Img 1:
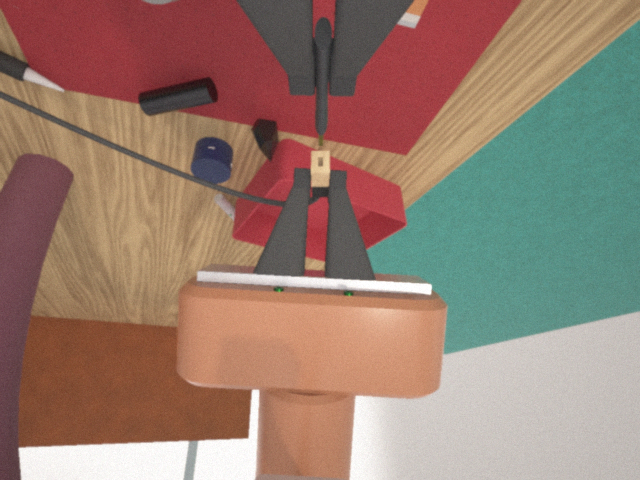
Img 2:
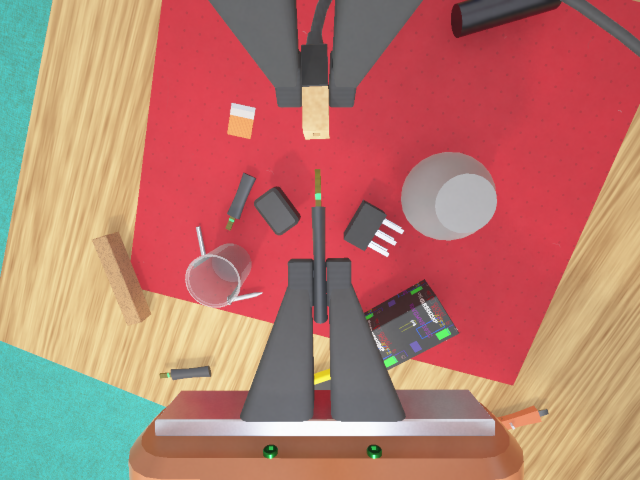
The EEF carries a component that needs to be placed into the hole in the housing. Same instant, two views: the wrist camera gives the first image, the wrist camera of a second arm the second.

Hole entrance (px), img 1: (320, 161)
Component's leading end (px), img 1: (320, 141)
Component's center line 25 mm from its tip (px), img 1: (321, 103)
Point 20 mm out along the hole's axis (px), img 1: (321, 137)
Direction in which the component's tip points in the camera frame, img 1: [0.00, 0.32, 0.95]
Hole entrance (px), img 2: (316, 135)
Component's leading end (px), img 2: (317, 169)
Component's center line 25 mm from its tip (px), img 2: (319, 237)
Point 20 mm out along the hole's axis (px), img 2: (317, 191)
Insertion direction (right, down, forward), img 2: [-0.02, -1.00, -0.04]
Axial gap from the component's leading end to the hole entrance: 0.012 m
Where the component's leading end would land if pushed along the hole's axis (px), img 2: (317, 137)
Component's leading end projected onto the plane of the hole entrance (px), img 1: (320, 155)
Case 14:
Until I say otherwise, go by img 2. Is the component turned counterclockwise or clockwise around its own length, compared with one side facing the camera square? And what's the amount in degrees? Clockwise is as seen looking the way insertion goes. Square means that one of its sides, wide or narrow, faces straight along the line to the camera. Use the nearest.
Can't tell exactly from this view: somewhere between 14° clockwise and 22° counterclockwise. A closer look or another angle would help.
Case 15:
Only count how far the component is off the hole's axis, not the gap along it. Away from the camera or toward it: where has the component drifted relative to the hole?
Away from it
